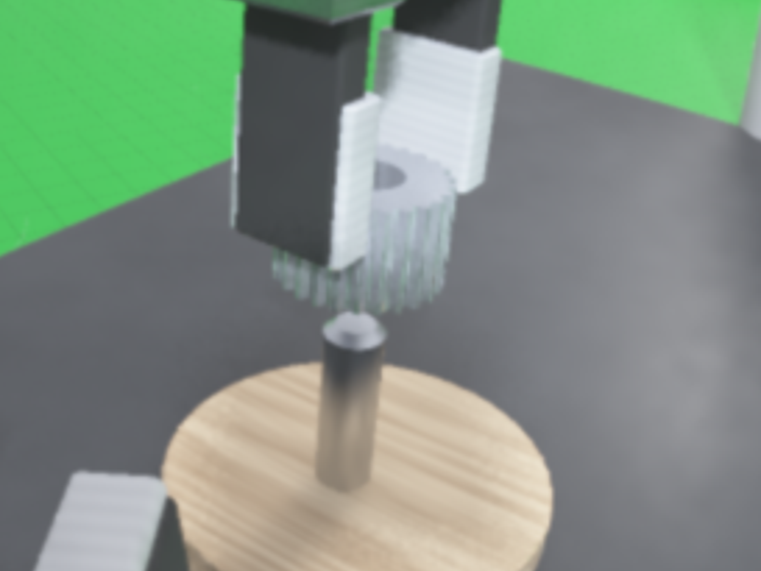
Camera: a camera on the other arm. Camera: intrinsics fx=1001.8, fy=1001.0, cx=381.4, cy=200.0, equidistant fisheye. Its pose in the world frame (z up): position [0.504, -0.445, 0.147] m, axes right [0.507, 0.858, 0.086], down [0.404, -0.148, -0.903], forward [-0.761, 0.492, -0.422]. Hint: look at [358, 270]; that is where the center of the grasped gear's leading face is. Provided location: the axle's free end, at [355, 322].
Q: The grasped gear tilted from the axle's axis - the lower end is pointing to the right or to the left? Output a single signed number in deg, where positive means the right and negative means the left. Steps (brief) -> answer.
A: Lower end at [358, 270]
10 mm back along its center line: [363, 221]
If it were straight, that would be at [362, 221]
The difference has a component of 0.3 px to the right
At about 5.65 px/mm, that's 0.3 / 5.65 = 0.1 mm
Its top leans asin(0.1 / 10) = 1° that way, so its lower end points to the left
Answer: -1
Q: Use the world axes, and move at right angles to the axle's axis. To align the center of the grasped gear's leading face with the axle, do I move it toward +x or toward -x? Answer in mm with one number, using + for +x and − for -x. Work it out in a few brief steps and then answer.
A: Move to the right ≈ 0.3 mm, along [0.53, 0.85, 0.00]
Move away from the viewer ≈ -0.8 mm, along [-0.85, 0.53, 0.00]
x: 0.3 × 0.53 + -0.8 × -0.85 = 0.8 mm
Answer: +0.8
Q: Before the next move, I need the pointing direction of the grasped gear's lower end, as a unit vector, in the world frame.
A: [0.00, -0.01, -1.00]
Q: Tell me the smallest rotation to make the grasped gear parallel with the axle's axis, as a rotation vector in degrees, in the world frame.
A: [0, 0, 0]
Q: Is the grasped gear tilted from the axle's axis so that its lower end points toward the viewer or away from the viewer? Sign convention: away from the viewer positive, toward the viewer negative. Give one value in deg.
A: 0
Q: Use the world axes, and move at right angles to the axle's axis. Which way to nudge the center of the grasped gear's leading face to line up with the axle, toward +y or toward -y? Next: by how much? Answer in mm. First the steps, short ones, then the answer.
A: Move to the right ≈ 0.3 mm, along [0.53, 0.85, 0.00]
Move away from the viewer ≈ -0.8 mm, along [-0.85, 0.53, 0.00]
y: 0.3 × 0.85 + -0.8 × 0.53 = -0.2 mm
Answer: -y, 0.2 mm
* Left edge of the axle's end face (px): [335, 320]
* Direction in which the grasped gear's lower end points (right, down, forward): [-0.09, 0.90, 0.42]
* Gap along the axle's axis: 10.7 mm
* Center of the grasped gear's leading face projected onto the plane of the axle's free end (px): [354, 320]
